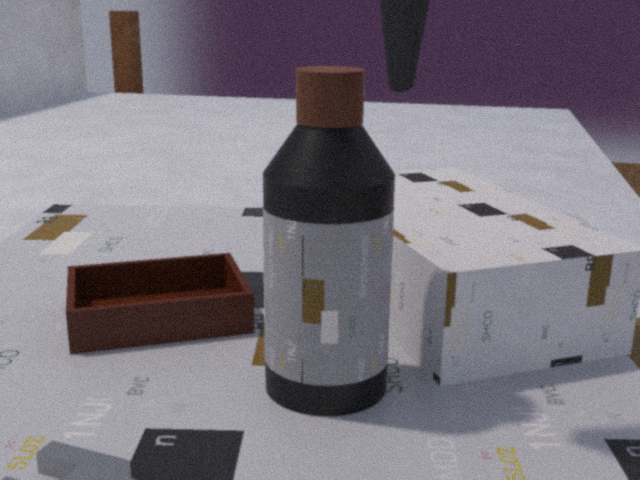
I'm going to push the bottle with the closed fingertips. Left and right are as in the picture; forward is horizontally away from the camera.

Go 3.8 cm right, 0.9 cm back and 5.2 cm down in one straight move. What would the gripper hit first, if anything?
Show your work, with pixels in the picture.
Path of the gripper's tip: [401, 90] to [496, 230]
Height above the table: 13.8 cm to 8.5 cm
Nothing is in the way.
Answer: Nothing
